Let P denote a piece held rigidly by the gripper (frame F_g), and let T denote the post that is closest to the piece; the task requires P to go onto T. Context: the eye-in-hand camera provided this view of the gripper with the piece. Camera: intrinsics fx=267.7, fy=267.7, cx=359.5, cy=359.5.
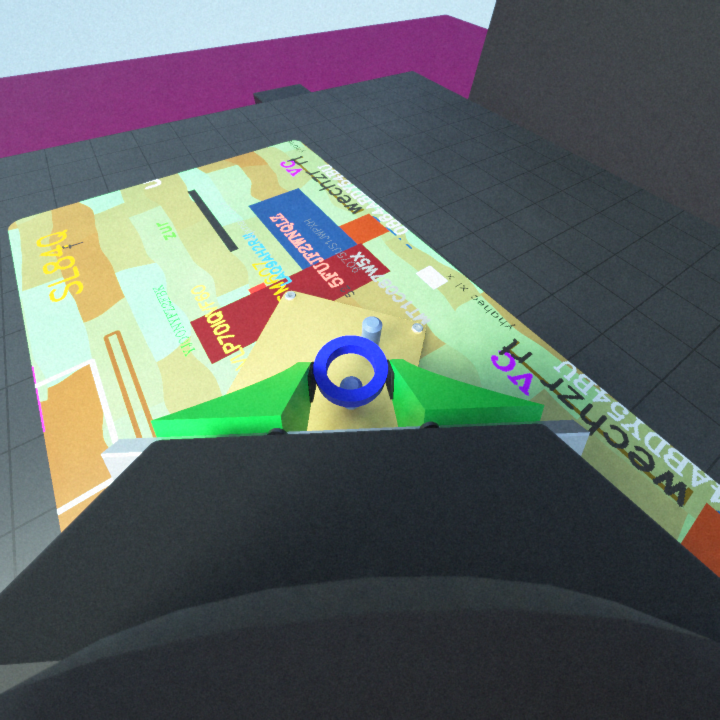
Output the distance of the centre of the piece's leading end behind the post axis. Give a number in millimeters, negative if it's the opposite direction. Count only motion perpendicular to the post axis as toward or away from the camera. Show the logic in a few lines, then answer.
Leading end at (350, 373), post at (351, 384)
Gap along the axis ≈ 3.7 mm
Pushed straight on, it lands at (350, 377)
Its miss has a component of 7.5 px away from the viewer
Scale that way ≈ 1.99 px/mm
Offset = 7.5 / 1.99 = 3.8 mm
Final answer: 3.8
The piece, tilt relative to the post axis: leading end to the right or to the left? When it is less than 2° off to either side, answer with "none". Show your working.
Leading end at (350, 373)
10 mm back along its center line: (350, 363)
If it were straight, that would be at (350, 363)
The difference has a component of 0.0 px to the left
At about 2.39 px/mm, that's 0.0 / 2.39 = 0.0 mm
Its tail end leans asin(0.0 / 10) = 0° that way
Final answer: none
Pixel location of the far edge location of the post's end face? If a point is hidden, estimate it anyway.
(351, 378)
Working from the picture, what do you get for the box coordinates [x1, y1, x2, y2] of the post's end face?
[343, 378, 358, 391]
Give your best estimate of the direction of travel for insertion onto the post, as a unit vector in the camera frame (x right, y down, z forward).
[-0.03, 0.48, 0.88]
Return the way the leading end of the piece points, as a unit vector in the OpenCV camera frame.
[-0.03, 0.48, 0.88]
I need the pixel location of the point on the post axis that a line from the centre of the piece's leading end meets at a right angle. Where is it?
(351, 381)
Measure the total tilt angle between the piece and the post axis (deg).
0°
